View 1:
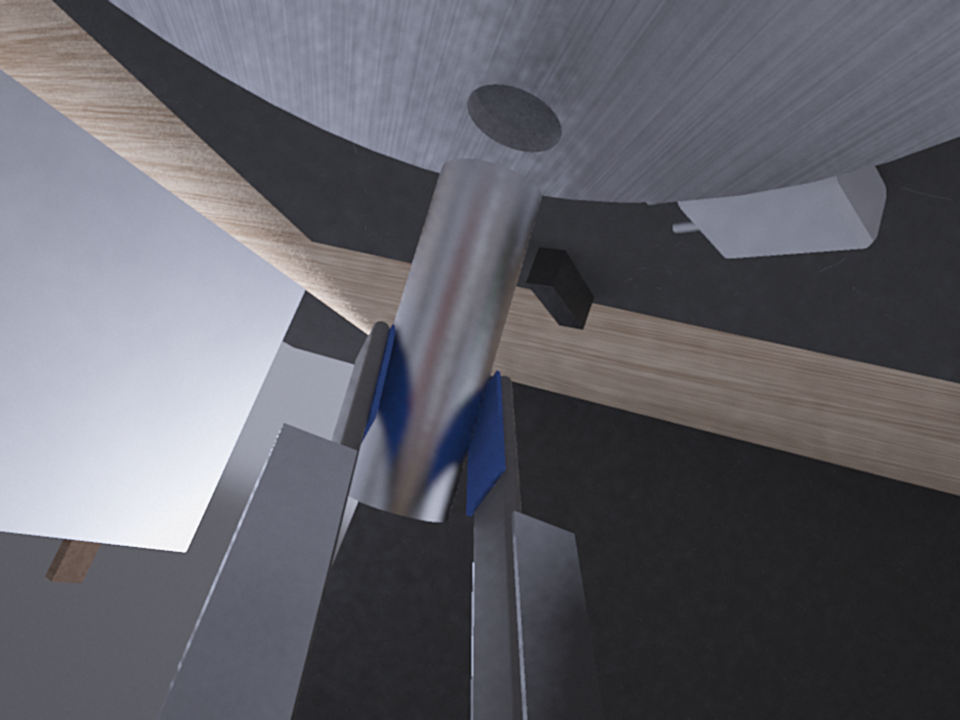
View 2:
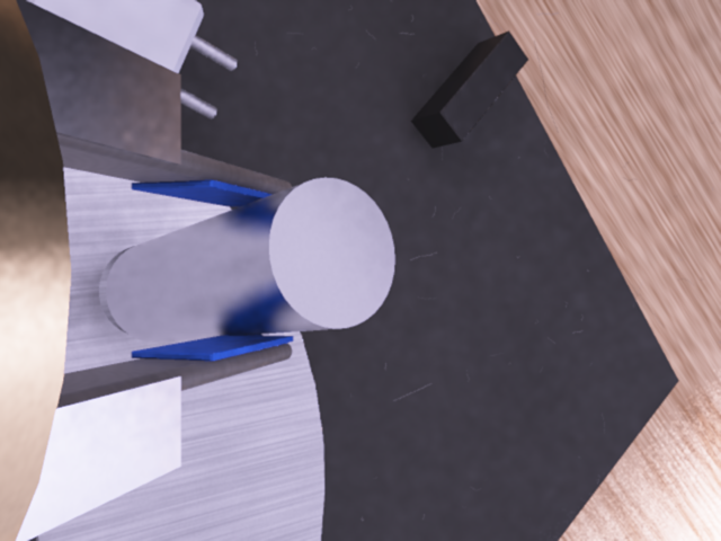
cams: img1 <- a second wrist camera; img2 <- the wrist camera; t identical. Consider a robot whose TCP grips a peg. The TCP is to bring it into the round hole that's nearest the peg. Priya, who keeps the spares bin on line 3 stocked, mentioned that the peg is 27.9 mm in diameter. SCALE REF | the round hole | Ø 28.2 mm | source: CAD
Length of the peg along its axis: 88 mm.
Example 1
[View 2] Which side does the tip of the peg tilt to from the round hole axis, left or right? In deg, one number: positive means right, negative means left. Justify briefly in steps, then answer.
Tip at (156, 291)
50 mm back along its center line: (240, 273)
If it were straight, that would be at (220, 297)
The difference has a component of 20.9 px right
At about 4.28 px/mm, that's 20.9 / 4.28 = 4.9 mm
Its tail end leans asin(4.9 / 50) = 6° that way, so its tip points left
So: -6

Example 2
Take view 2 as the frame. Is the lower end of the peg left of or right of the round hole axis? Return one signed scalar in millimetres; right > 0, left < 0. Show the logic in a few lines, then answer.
Tip at (156, 291), round hole at (146, 290)
Gap along the axis ≈ 22.4 mm
Pushed straight in, it lands at (135, 290)
Its miss has a component of 11.2 px left
Scale that way ≈ 3.33 px/mm
Offset = 11.2 / 3.33 = 3.4 mm
So: -3.4

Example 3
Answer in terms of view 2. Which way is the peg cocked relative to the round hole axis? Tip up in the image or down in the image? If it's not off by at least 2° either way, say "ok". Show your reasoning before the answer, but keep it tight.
Tip at (156, 291)
50 mm back along its center line: (240, 273)
If it were straight, that would be at (220, 297)
The difference has a component of 23.7 px up in the image
At about 4.52 px/mm, that's 23.7 / 4.52 = 5.2 mm
Its tail end leans asin(5.2 / 50) = 6° that way, so its tip points down in the image
So: Down
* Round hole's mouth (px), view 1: (514, 120)
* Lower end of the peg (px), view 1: (491, 184)
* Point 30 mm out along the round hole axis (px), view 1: (477, 212)
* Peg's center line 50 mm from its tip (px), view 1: (438, 362)
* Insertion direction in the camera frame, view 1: [0.34, -0.91, 0.22]
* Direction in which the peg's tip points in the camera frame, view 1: [0.28, -0.96, 0.10]
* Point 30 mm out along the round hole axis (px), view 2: (176, 293)
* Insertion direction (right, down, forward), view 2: [-0.51, 0.00, 0.86]
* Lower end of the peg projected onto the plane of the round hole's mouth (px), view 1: (519, 115)
